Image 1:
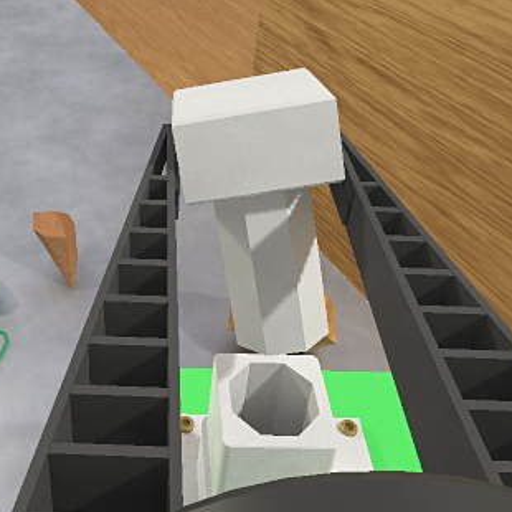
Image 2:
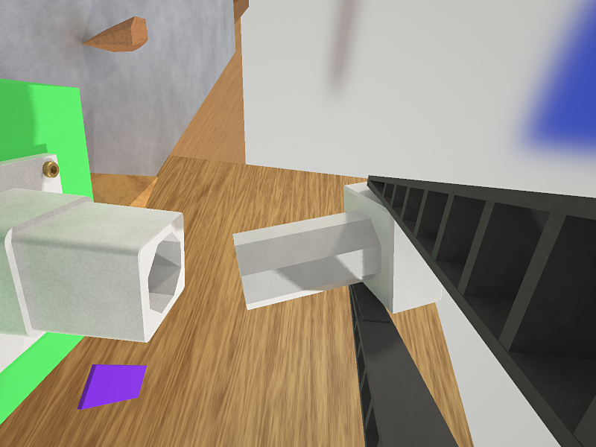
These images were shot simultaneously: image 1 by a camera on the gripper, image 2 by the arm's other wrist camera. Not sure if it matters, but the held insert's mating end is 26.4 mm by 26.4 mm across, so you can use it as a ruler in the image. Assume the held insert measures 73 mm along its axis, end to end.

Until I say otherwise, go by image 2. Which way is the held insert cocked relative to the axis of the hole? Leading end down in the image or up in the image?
down

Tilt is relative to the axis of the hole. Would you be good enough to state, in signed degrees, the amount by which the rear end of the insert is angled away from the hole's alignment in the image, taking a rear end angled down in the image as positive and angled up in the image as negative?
-19°

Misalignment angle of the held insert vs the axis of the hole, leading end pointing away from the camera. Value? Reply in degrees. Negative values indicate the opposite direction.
-9

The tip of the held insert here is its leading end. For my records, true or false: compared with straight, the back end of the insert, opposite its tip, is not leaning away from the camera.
False

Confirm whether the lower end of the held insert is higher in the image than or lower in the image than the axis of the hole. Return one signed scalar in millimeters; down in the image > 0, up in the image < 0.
-2.9

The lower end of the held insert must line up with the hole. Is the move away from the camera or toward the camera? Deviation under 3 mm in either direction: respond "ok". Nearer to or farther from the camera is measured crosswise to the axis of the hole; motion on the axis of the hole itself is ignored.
toward
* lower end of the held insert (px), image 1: (280, 328)
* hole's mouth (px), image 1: (273, 397)
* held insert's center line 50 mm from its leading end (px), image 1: (256, 171)
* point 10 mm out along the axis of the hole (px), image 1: (277, 376)
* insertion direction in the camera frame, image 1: [-0.01, 0.84, 0.55]
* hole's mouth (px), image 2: (166, 272)
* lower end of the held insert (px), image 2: (239, 272)
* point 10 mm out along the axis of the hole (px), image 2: (195, 275)
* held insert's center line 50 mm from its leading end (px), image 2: (363, 244)
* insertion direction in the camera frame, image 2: [-0.99, -0.11, -0.02]
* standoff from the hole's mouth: 24.6 mm
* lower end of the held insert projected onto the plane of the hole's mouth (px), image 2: (173, 264)
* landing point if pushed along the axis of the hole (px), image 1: (270, 382)

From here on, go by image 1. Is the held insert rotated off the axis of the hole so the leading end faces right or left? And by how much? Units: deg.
right, 16°

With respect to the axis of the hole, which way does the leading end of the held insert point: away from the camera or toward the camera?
toward

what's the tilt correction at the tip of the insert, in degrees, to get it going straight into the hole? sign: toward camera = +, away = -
-13°

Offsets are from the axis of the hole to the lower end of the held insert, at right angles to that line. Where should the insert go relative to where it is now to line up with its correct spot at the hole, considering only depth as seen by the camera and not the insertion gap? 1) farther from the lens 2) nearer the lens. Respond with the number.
2

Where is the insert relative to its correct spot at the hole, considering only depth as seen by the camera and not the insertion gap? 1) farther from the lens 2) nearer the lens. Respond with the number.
1

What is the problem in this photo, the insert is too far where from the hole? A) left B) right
A

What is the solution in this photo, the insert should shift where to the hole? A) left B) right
B
